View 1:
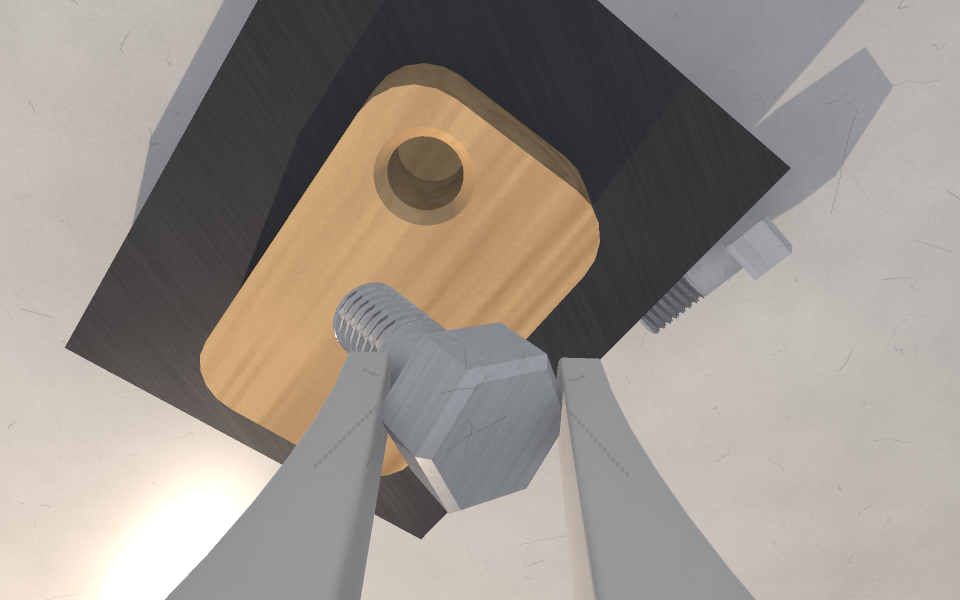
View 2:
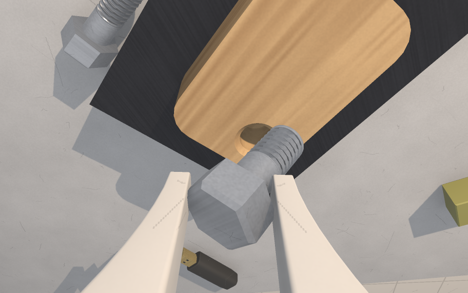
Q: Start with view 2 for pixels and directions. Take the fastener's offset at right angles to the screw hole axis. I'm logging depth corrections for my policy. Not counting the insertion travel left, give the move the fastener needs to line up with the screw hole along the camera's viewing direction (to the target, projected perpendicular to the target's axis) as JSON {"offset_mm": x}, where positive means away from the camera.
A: {"offset_mm": 14.1}

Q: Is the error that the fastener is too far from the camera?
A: No

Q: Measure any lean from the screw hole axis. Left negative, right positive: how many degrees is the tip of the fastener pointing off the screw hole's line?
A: 34°

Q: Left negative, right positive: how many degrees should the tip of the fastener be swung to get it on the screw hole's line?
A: -34°

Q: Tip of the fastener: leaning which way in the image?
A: Right

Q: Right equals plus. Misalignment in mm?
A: 9.8 mm

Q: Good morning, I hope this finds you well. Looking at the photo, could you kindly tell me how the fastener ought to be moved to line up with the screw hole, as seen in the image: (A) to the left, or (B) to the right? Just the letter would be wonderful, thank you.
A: A
